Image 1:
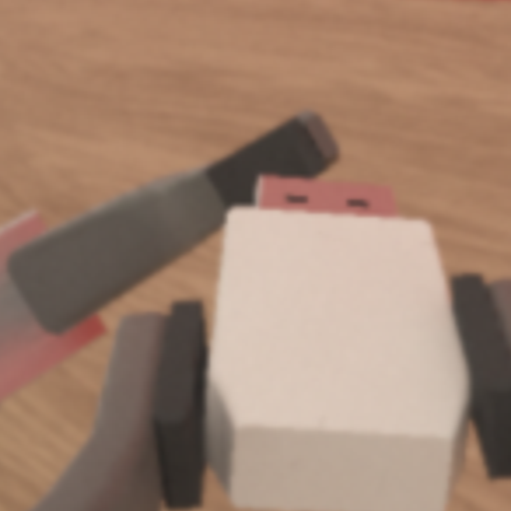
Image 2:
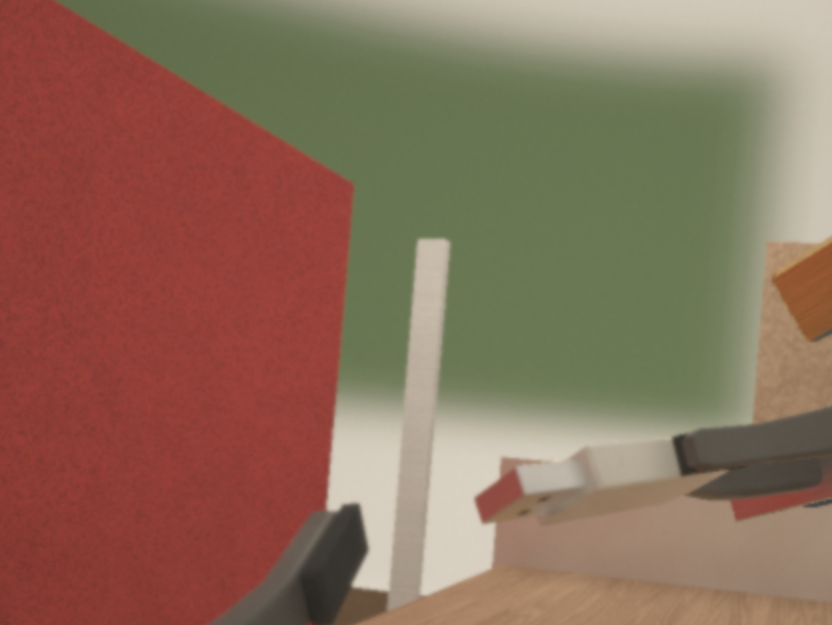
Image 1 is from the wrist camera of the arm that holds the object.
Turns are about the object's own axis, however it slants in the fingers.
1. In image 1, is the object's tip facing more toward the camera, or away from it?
Away
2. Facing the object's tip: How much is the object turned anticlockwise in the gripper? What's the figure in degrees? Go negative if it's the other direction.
+10
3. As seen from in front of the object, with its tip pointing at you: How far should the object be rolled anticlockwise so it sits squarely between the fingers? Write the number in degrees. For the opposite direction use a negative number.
-10
